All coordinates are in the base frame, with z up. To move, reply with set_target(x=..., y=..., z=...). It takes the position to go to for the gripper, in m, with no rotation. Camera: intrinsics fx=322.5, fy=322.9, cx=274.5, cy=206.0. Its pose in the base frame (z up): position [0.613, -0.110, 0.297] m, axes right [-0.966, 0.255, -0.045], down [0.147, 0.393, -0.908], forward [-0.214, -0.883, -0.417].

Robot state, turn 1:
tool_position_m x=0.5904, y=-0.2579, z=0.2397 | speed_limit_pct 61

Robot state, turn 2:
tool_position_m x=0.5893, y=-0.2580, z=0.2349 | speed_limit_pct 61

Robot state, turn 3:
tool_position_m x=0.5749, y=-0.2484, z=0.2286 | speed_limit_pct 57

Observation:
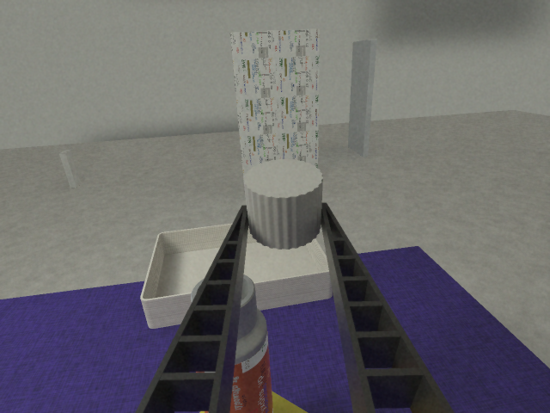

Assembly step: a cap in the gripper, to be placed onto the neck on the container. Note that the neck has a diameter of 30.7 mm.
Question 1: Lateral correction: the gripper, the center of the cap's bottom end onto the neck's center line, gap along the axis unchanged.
set_target(x=0.6096, y=-0.2377, z=0.2286)

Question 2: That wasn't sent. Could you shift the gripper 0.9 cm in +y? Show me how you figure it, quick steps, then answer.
Now at x=0.5749, y=-0.2484, z=0.2286
Move by x=0.0000, y=0.0090, z=0.0000
x: 0.5749 + 0.0000 = 0.5749
y: -0.2484 + 0.0090 = -0.2394
z: 0.2286 + 0.0000 = 0.2286
Answer: set_target(x=0.5749, y=-0.2394, z=0.2286)
